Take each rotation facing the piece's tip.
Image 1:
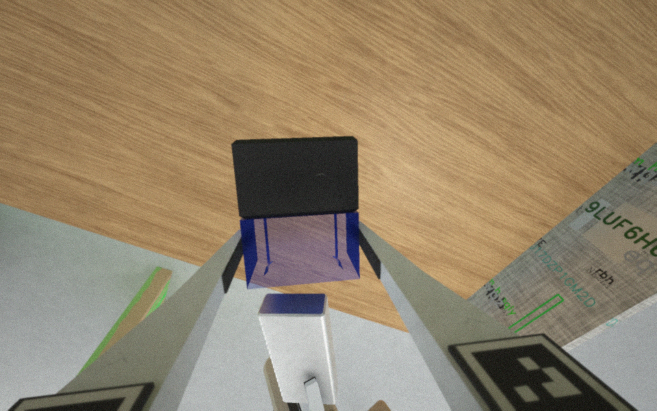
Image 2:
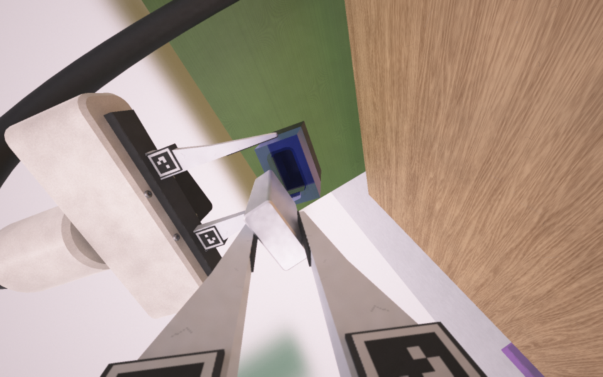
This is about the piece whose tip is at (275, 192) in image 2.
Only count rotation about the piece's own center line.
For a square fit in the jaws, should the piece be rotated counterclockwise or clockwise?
Counterclockwise
